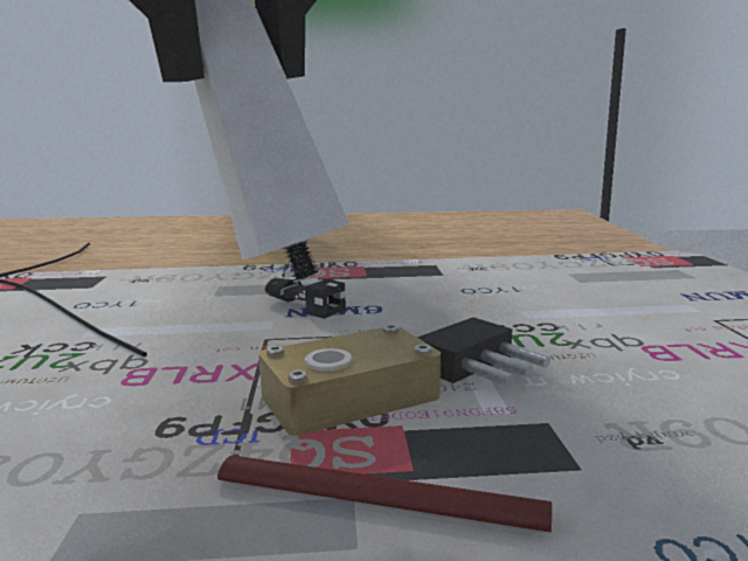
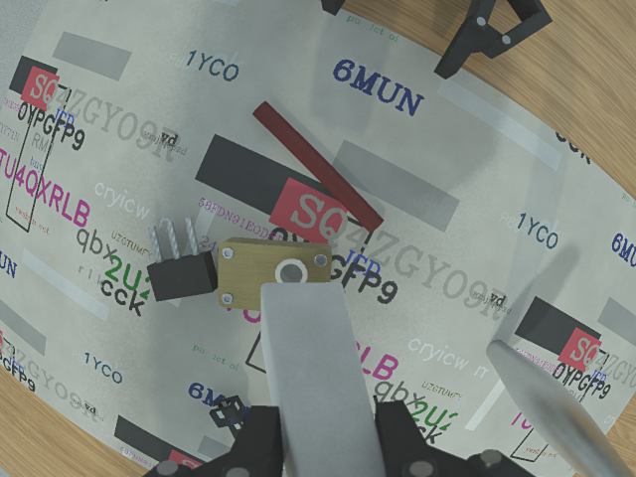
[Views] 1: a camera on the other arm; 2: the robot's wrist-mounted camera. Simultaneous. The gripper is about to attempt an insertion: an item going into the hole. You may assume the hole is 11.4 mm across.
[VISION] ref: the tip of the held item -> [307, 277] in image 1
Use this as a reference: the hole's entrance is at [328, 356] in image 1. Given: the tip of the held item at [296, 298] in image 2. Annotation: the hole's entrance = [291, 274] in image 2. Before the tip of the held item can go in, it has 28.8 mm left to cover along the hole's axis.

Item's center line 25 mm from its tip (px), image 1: [282, 206]
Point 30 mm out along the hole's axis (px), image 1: [325, 274]
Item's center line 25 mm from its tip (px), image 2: [304, 336]
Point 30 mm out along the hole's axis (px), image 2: [283, 292]
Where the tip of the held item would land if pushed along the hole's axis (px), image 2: [302, 280]
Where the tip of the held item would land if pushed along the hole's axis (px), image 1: [310, 357]
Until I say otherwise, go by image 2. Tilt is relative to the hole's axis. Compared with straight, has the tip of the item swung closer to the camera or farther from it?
closer
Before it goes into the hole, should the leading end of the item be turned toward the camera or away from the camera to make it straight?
away
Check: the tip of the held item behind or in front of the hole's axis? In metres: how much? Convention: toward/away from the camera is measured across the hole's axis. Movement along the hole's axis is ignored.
0.0009 m behind
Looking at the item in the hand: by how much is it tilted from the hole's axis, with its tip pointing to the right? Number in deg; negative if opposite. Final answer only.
-16
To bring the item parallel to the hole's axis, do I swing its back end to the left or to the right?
Left
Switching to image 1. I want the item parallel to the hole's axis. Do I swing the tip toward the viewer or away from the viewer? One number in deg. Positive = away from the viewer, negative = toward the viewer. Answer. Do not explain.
+11
